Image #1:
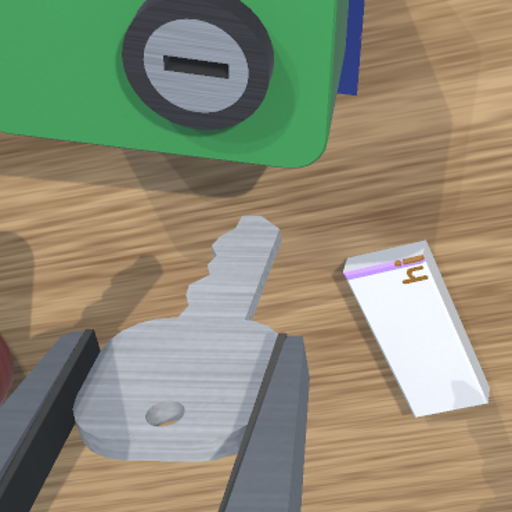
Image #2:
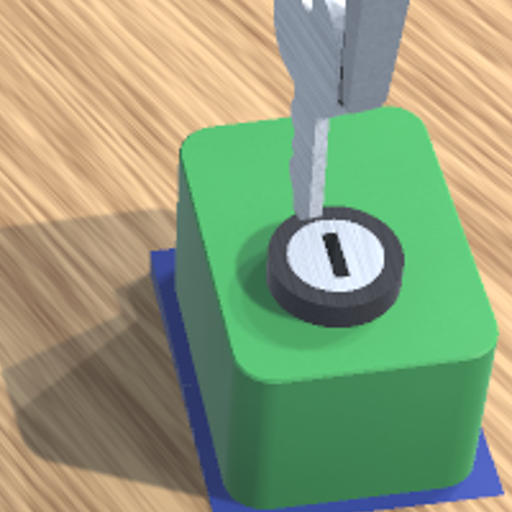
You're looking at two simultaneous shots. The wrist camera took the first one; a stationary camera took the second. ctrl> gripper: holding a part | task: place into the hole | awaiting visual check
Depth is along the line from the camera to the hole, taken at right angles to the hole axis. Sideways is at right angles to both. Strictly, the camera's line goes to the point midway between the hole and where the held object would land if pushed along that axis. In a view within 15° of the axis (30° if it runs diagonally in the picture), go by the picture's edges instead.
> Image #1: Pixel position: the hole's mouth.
[196, 67]
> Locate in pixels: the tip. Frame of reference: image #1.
[253, 221]
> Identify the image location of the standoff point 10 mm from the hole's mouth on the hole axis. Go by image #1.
[182, 99]
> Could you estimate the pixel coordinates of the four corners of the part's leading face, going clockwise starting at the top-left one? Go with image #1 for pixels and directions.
[242, 215], [261, 216], [263, 228], [244, 227]
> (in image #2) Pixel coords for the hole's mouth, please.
[335, 255]
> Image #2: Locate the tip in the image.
[302, 212]
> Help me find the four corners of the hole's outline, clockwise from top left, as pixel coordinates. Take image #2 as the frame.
[321, 234], [336, 232], [350, 276], [334, 278]
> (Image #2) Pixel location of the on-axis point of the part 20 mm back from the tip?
[309, 106]
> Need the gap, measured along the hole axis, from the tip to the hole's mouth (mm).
24.0
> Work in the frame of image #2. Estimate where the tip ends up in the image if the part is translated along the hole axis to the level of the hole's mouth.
[292, 320]
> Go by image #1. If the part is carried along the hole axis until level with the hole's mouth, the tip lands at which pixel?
[276, 133]
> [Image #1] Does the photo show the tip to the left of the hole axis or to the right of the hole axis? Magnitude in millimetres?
13.6 mm right
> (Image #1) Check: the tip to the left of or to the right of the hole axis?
right
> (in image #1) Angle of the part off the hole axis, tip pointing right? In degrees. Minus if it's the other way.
4
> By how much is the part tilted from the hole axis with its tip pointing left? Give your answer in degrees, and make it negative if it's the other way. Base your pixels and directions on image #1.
-4
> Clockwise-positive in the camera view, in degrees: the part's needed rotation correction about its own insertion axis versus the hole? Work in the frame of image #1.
10°
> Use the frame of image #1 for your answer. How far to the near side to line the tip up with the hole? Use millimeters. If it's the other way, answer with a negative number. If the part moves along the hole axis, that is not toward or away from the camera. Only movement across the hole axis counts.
5.8
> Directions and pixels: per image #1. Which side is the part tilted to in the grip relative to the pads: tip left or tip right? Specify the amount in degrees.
0°
